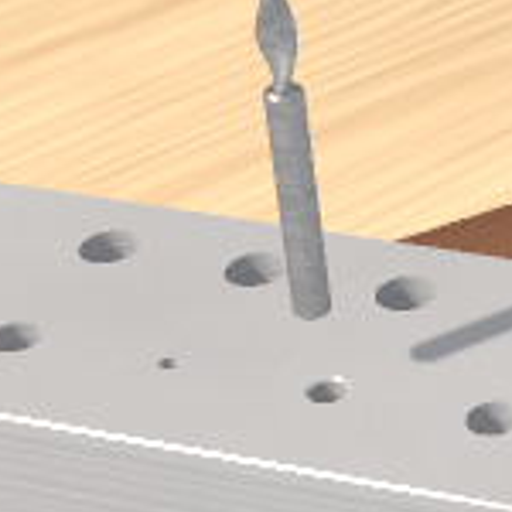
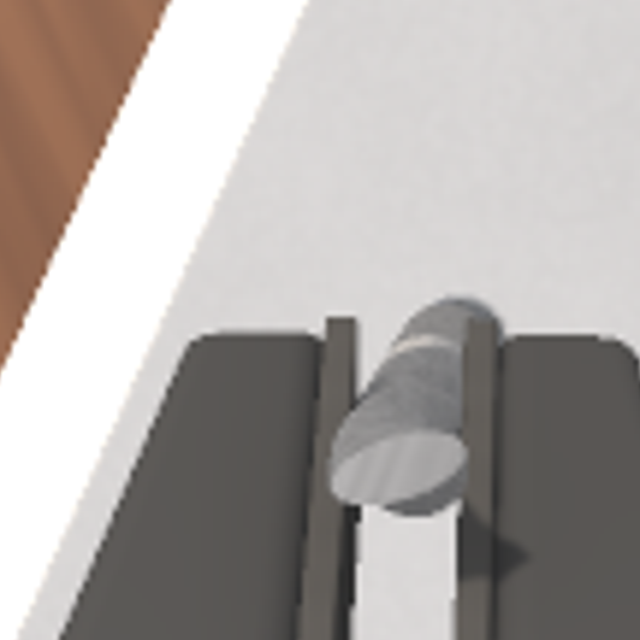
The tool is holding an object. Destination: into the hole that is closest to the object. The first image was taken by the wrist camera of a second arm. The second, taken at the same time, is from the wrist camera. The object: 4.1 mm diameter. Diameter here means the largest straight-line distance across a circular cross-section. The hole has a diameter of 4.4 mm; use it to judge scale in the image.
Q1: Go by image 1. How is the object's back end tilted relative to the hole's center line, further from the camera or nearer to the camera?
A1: Further

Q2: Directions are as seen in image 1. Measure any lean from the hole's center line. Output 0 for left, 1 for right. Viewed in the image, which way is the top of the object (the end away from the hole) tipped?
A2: 1

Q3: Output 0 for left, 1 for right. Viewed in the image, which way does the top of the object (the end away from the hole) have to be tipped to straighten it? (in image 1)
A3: 0
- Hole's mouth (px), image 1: (327, 390)
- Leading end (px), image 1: (312, 311)
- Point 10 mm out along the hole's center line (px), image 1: (314, 316)
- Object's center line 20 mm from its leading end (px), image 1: (290, 146)
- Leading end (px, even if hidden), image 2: (444, 349)
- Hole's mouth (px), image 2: (460, 345)
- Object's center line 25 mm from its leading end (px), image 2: (429, 387)
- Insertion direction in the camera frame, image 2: [0.05, 0.02, 1.00]
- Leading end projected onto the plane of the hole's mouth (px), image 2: (460, 344)
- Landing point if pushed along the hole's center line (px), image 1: (327, 390)

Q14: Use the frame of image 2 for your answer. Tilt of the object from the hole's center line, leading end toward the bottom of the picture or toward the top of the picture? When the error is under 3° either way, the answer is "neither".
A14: neither

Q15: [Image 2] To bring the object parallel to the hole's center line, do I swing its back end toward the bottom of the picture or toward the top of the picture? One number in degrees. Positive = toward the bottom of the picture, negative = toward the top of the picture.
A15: -2
